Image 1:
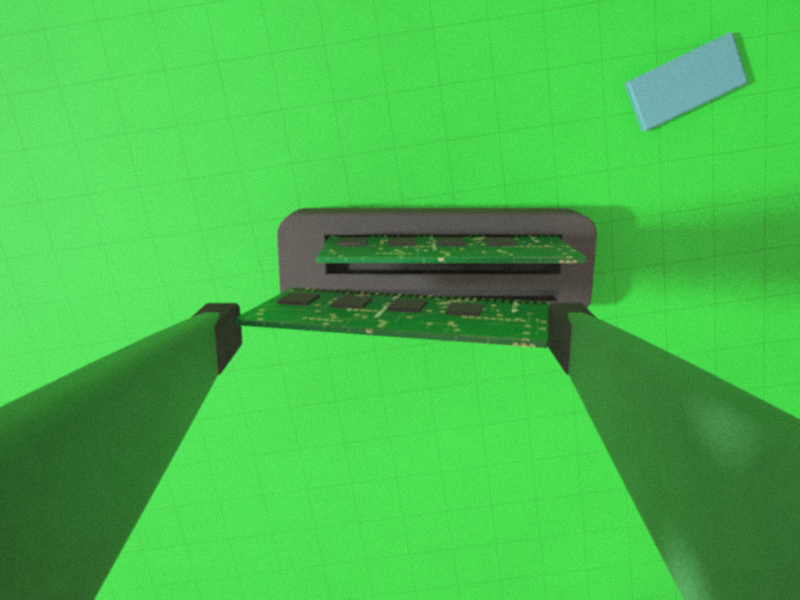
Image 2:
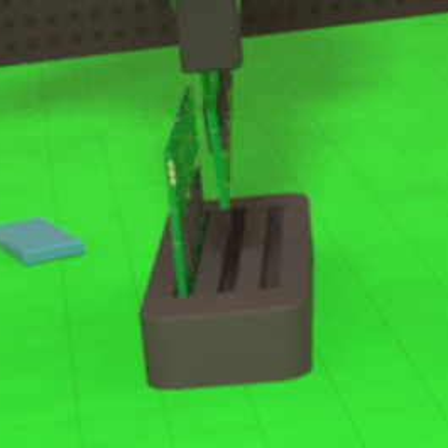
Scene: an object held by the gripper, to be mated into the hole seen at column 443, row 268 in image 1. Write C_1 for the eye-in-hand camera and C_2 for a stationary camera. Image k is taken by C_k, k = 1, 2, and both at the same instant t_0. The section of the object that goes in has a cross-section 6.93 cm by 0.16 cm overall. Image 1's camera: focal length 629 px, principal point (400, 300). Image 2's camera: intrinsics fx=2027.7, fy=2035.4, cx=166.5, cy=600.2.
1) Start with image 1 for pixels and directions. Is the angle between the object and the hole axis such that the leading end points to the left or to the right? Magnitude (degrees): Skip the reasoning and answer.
Right, 13.3°
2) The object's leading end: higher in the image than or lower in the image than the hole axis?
Lower
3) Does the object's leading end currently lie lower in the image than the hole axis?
Yes
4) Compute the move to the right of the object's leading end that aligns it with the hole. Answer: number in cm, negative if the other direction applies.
0.94
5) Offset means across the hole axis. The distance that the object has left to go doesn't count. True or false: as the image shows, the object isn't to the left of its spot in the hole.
False
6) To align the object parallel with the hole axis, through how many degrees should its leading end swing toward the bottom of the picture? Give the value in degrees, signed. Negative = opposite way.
-1.7
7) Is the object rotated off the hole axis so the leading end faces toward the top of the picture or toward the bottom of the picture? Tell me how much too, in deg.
Down, 1.7°
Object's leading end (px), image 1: (414, 296)
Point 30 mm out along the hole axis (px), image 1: (451, 294)
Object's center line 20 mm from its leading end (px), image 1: (396, 316)
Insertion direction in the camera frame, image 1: [0.00, -0.27, 0.96]
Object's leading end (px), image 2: (227, 131)
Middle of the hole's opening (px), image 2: (232, 246)
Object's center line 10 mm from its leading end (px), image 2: (221, 85)
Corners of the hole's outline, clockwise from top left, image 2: (231, 207), (246, 206), (234, 291), (216, 293)
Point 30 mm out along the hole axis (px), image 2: (219, 103)
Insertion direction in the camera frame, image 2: [0.11, 0.91, 0.40]
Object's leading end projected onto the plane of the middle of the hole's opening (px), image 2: (239, 256)
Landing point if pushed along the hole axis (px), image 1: (412, 274)
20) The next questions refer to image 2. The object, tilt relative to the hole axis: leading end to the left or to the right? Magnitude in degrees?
Right, 2.5°
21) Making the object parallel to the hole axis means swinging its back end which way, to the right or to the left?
Right
